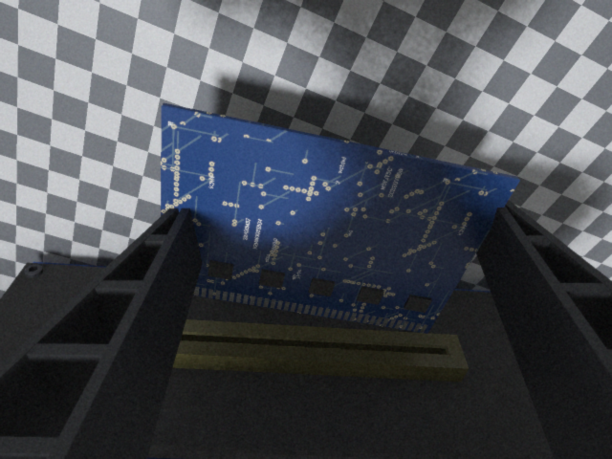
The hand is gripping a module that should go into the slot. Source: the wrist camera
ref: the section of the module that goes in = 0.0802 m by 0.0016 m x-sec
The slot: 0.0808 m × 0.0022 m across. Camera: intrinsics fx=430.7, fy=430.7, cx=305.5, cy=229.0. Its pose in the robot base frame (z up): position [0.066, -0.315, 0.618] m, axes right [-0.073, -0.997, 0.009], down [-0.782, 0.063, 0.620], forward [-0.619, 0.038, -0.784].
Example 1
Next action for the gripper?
Tilt the module's back end 6.2 deg left, pivoting on its leading end. Turn it 2.1 deg counterclockwise, as seen from its back end. Shift the module 7 mm right and 4 mm to the near side. Then slide it straight in.
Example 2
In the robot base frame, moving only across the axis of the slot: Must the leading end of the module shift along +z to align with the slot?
Yes
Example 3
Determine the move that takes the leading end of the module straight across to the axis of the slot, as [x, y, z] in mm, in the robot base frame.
[-1.1, -6.1, 4.6]
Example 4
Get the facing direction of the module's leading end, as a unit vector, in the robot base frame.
[-0.96, 0.28, 0.00]
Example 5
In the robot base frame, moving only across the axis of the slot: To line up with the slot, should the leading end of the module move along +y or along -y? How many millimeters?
6 mm -y
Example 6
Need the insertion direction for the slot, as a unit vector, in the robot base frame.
[-0.99, 0.17, 0.00]
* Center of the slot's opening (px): x=316, y=343
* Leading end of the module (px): x=298, y=311
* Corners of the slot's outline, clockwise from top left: x=185, y=333, x=441, y=347, x=443, y=353, x=183, y=339
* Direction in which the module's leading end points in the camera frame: [-0.21, 0.77, 0.60]
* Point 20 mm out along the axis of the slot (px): x=324, y=297
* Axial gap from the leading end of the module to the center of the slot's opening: 9 mm
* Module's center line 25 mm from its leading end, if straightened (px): x=306, y=247
